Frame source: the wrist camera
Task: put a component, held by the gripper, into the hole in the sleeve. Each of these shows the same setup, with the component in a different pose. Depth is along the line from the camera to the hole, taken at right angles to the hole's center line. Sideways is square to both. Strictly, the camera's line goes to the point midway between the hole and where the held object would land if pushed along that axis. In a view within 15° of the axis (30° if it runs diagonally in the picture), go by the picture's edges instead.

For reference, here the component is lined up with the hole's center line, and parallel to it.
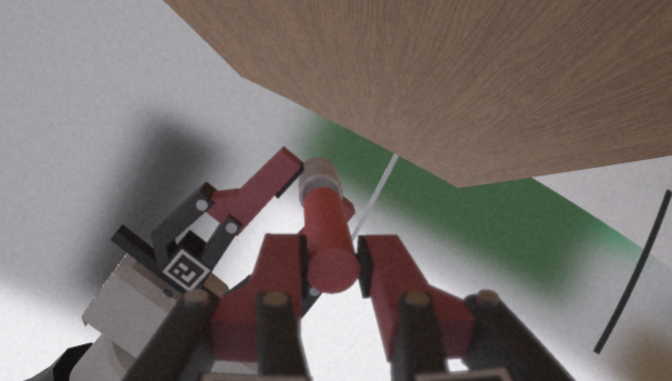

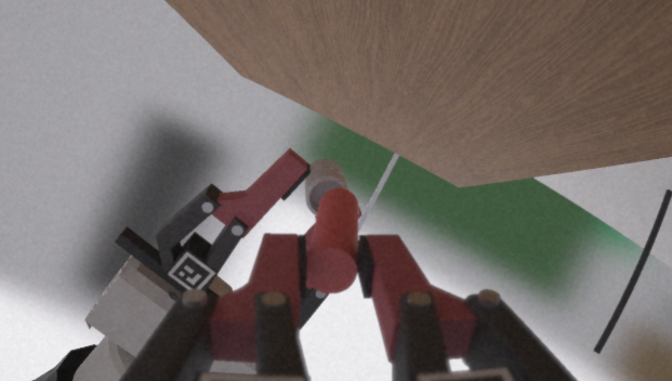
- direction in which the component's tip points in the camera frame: [0.20, -0.31, 0.93]
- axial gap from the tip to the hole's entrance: 8.6 mm

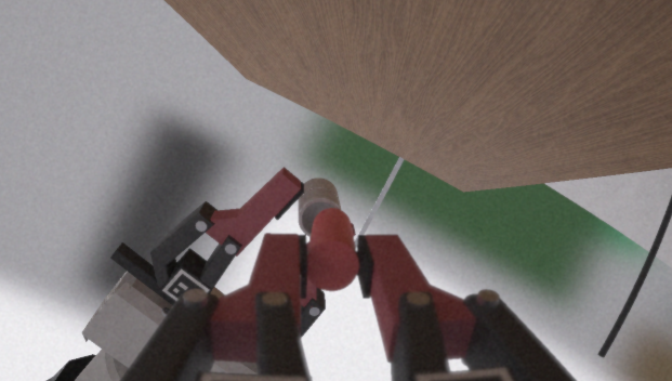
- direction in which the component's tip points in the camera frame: [0.15, -0.12, 0.98]
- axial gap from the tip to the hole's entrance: 6.3 mm

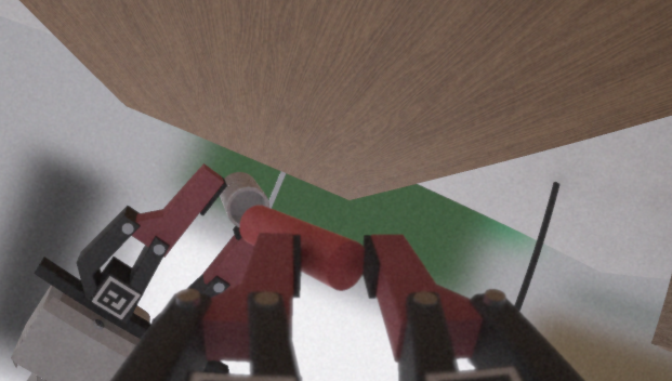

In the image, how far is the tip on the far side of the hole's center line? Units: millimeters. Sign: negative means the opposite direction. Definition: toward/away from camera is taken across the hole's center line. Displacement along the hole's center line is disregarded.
0.0
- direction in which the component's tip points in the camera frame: [-0.51, -0.15, 0.85]
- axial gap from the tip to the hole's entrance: 17.5 mm

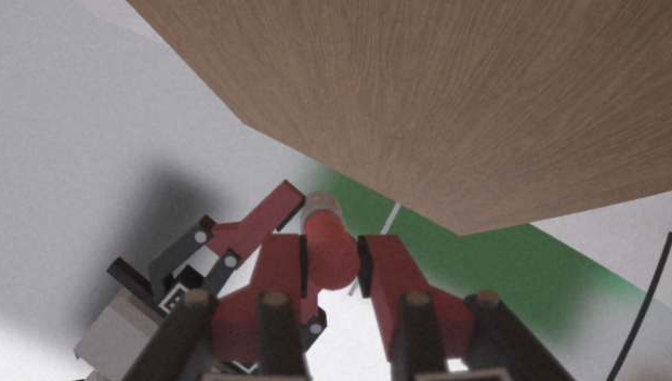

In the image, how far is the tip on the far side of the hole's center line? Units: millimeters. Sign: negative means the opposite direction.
-0.1
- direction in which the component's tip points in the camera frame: [0.08, -0.09, 0.99]
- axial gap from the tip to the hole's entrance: 2.7 mm

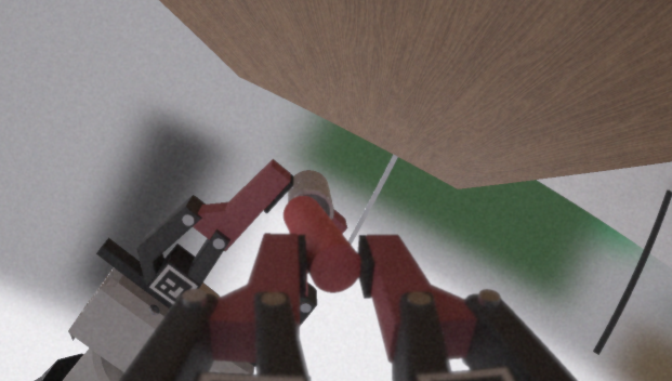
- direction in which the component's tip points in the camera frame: [-0.11, -0.23, 0.97]
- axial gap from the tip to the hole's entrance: 1.9 mm

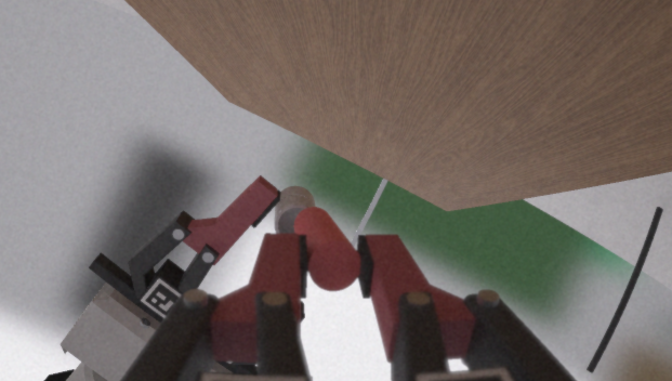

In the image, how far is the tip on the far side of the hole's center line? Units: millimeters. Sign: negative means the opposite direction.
-1.3
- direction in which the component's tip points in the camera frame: [-0.01, -0.13, 0.99]
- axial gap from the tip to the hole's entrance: 5.8 mm

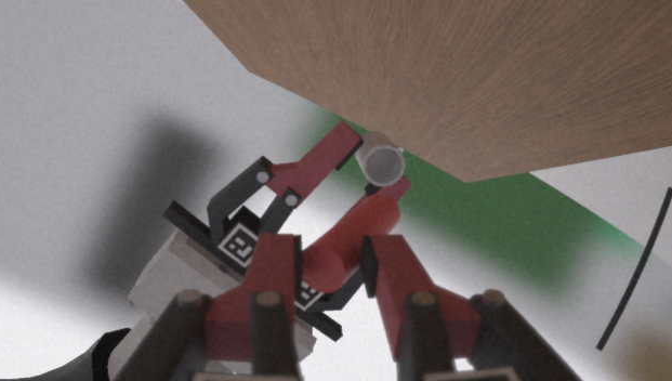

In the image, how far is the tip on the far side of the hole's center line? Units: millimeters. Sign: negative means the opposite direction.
6.6
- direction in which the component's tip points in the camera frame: [0.55, -0.26, 0.79]
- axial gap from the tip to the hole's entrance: 20.1 mm
